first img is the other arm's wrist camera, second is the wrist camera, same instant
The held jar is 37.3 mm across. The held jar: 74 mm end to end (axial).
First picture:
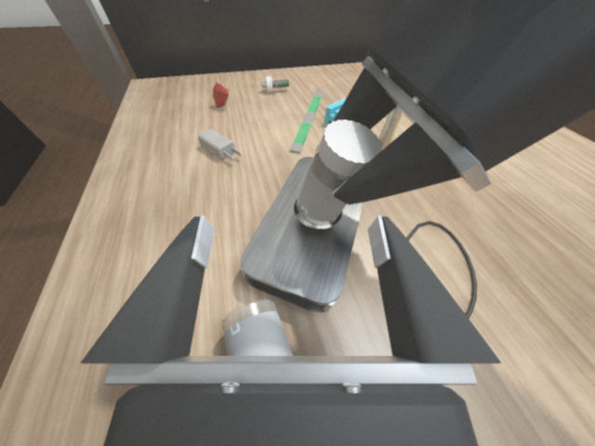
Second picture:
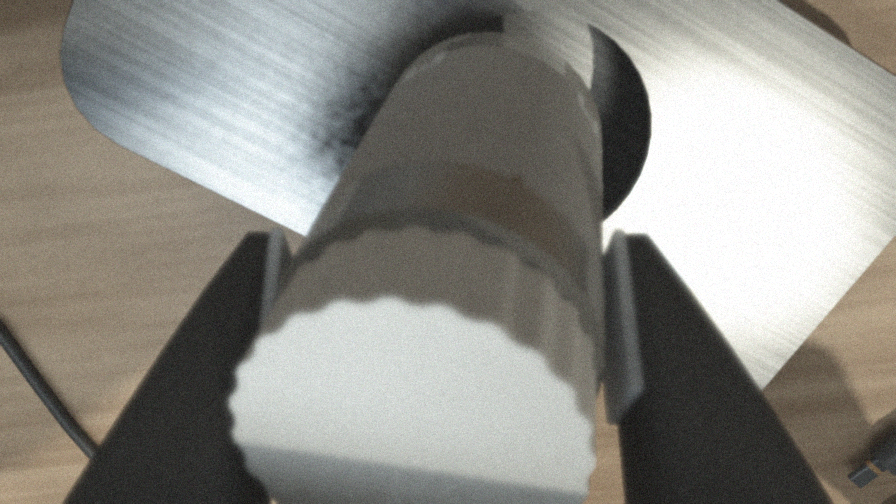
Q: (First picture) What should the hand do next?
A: Swing the held jar's back end 10° to the left and 6° away from the viewer, pivoting on its leading end. Move the held jar 8.4 mm away from the viewer. Then push it straight in.
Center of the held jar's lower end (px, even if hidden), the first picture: (317, 207)
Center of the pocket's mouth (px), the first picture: (318, 208)
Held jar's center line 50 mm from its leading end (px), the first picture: (338, 168)
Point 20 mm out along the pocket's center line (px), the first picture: (320, 193)
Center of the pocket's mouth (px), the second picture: (529, 137)
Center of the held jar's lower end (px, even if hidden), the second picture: (492, 135)
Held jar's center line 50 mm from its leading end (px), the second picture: (446, 303)
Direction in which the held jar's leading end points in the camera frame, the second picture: [0.16, -0.53, 0.83]
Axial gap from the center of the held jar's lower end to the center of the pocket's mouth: 10.5 mm
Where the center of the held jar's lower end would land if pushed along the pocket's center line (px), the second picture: (489, 119)
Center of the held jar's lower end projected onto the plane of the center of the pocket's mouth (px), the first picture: (315, 215)

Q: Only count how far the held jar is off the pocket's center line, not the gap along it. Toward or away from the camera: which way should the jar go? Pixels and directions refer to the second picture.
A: Away from the camera

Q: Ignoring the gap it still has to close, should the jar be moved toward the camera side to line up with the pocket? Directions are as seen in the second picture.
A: No
